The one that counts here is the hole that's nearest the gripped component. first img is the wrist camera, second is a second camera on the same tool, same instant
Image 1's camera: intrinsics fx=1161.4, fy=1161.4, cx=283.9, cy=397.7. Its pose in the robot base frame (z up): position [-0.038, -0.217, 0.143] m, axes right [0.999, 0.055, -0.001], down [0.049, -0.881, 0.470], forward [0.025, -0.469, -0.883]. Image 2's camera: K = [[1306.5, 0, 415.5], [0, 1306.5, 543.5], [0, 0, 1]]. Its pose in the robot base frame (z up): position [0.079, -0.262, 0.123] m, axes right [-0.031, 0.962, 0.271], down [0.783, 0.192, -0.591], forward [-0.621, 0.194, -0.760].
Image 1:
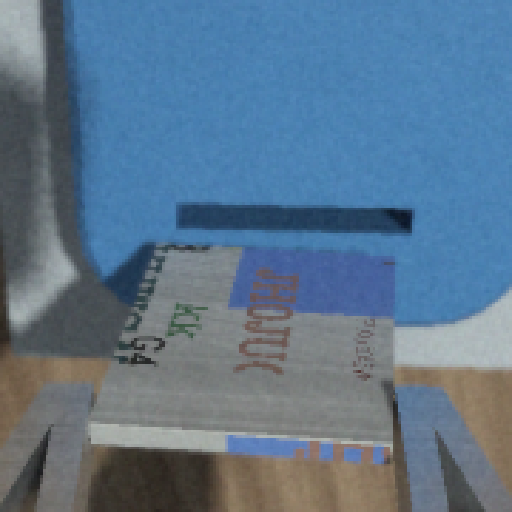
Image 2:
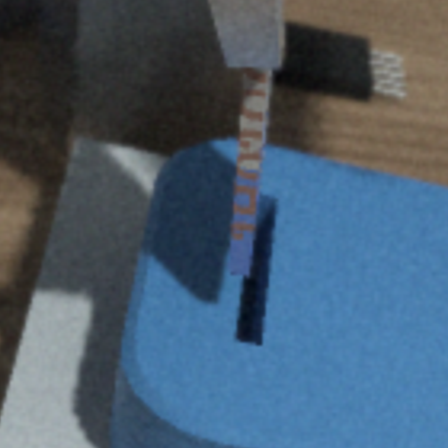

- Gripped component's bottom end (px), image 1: [275, 258]
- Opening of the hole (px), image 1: [295, 218]
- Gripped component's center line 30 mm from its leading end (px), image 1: [241, 430]
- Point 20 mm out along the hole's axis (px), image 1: [296, 293]
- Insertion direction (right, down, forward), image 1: [0.00, -0.47, 0.88]
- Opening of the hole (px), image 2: [257, 265]
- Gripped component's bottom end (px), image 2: [247, 209]
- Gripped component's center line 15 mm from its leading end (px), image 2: [258, 80]
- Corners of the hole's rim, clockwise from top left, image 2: [253, 192], [277, 198], [261, 345], [234, 340]
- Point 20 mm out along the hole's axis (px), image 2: [293, 112]
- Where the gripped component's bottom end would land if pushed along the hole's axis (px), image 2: [238, 249]
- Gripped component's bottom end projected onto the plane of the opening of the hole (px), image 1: [276, 238]
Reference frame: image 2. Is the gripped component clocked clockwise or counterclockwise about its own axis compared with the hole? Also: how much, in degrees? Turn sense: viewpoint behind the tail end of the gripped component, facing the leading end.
0°
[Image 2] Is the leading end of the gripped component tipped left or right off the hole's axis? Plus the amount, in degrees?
Right, 6°
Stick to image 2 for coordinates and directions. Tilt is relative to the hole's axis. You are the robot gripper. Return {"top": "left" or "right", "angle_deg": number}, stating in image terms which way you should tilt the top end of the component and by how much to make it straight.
{"top": "right", "angle_deg": 6}
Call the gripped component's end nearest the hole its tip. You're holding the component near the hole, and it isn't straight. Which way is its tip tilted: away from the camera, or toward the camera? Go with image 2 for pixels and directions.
toward
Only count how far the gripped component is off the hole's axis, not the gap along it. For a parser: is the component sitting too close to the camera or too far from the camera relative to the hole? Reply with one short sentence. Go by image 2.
It is too far from the camera.
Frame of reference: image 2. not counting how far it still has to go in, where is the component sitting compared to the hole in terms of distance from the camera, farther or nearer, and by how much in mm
farther, 1.8 mm
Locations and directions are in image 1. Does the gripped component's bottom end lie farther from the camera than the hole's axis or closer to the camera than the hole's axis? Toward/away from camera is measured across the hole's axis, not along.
Farther
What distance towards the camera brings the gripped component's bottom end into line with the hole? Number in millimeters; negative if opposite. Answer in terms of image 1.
+2.2
